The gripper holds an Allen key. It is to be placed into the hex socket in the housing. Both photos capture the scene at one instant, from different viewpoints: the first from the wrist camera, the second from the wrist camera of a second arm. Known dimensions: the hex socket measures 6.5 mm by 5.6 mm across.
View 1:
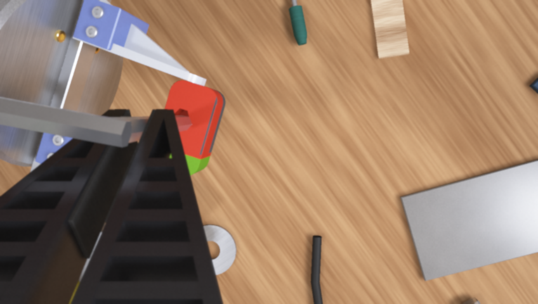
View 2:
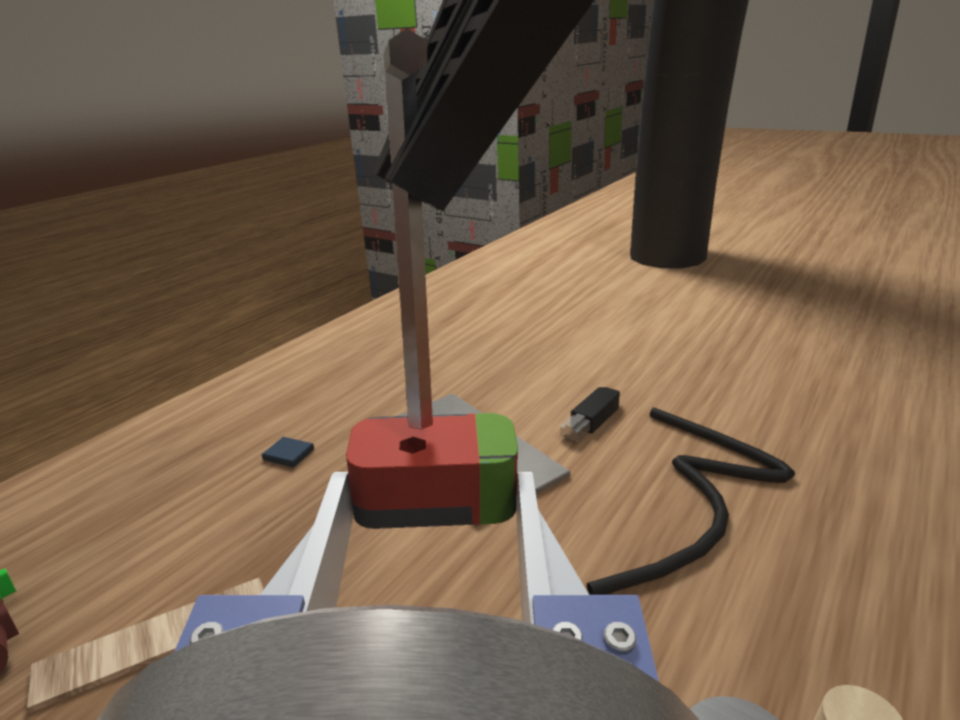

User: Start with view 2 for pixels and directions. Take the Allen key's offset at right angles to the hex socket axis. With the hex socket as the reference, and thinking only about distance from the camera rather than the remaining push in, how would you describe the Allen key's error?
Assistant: Further from the camera than the target
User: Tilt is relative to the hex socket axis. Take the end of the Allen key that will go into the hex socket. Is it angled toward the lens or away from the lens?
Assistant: Toward the lens
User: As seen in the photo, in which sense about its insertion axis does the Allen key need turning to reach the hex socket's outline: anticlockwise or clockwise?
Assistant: clockwise
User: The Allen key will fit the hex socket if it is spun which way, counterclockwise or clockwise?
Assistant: clockwise
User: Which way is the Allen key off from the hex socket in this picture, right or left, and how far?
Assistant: Right, 1.9 mm
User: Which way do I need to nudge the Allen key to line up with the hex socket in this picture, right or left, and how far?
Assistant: Left, 1.9 mm
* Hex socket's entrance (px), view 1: (181, 116)
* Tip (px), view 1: (184, 122)
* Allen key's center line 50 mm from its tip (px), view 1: (143, 127)
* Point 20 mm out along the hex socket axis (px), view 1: (163, 115)
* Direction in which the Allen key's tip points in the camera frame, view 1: [0.00, -0.09, 1.00]
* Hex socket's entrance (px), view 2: (412, 444)
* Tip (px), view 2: (420, 424)
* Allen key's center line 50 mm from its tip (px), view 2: (406, 182)
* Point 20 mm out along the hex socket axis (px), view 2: (407, 361)
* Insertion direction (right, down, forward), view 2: [0.01, 0.89, 0.46]
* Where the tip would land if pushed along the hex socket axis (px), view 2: (421, 437)
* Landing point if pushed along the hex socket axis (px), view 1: (187, 122)
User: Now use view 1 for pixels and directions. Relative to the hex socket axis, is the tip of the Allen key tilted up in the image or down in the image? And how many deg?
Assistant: Up, 1.2°
